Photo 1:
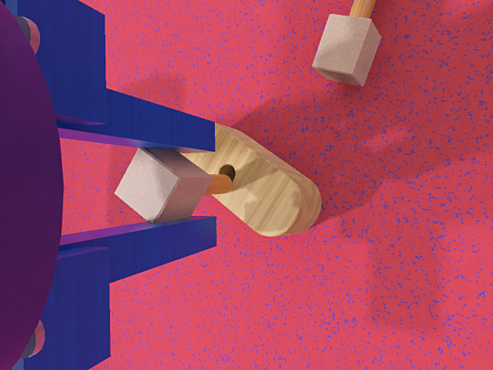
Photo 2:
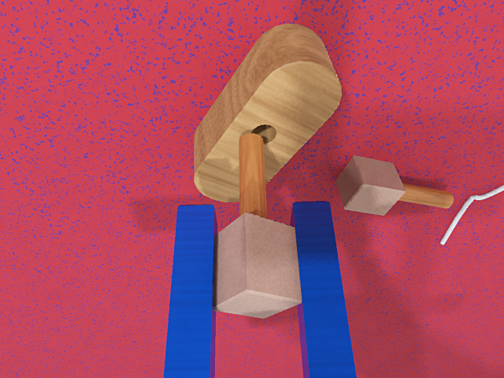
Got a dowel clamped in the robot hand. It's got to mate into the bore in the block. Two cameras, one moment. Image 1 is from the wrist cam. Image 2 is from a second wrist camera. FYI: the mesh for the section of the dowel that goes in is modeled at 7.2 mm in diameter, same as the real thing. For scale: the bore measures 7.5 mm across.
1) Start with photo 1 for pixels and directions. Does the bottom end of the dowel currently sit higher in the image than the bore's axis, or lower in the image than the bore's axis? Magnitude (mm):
lower, 4 mm
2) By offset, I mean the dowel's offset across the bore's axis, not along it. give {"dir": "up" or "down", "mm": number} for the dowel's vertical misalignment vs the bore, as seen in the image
{"dir": "down", "mm": 4}
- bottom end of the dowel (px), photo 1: [223, 184]
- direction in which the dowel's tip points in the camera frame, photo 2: [-0.02, -0.84, 0.54]
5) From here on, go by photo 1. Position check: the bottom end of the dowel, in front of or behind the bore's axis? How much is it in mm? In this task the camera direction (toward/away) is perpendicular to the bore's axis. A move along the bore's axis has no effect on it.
in front, 1 mm
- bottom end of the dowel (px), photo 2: [250, 141]
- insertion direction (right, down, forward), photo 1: [0.51, 0.06, 0.86]
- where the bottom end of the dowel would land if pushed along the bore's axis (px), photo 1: [226, 184]
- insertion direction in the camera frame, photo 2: [-0.09, -0.74, 0.66]
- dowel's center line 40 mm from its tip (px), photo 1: [163, 185]
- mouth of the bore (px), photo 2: [263, 135]
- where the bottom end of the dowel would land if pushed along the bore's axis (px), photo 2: [250, 136]
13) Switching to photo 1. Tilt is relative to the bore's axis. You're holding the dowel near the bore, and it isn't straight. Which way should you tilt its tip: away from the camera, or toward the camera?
toward
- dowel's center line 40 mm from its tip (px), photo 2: [255, 271]
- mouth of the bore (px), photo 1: [226, 173]
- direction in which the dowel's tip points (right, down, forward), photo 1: [0.38, -0.01, 0.93]
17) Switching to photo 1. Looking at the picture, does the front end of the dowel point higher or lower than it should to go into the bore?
higher
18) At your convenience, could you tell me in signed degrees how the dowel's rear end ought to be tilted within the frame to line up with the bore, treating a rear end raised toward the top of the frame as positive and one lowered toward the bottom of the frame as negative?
+3°
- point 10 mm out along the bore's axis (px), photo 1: [211, 171]
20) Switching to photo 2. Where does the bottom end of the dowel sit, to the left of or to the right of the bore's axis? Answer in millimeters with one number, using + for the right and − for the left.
-4
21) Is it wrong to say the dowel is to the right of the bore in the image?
Yes
